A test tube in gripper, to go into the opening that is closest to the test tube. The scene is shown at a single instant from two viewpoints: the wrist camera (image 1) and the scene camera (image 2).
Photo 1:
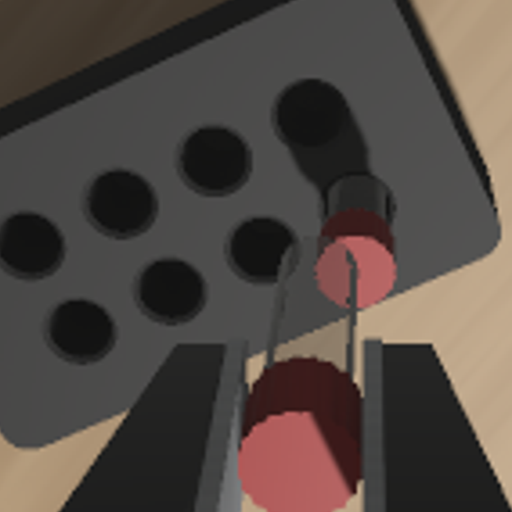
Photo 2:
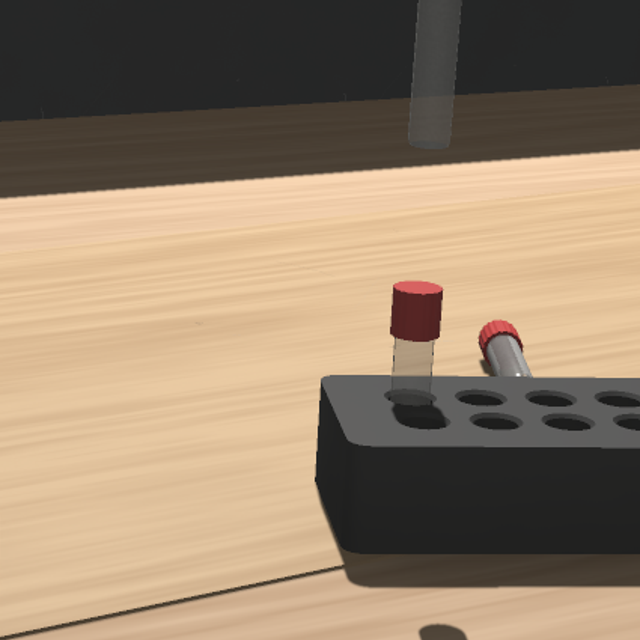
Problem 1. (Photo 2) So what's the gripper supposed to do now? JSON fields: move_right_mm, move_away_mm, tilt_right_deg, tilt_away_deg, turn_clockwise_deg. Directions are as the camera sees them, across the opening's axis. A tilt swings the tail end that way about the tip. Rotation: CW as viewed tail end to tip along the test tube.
{"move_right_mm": 3.0, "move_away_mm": -0.2, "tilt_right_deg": 0, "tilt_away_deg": 0, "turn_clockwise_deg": 0}
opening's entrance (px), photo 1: (310, 116)
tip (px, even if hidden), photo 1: (319, 268)
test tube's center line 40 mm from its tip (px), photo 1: (301, 444)
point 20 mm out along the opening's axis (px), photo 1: (305, 160)
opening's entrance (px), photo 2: (423, 420)
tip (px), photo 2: (428, 145)
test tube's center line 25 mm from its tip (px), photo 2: (438, 22)
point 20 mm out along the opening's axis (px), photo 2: (430, 329)
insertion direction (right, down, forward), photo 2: [-0.06, 0.96, 0.29]
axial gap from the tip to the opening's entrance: 58.8 mm
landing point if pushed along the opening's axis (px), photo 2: (409, 419)
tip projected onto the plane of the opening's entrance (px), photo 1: (330, 112)
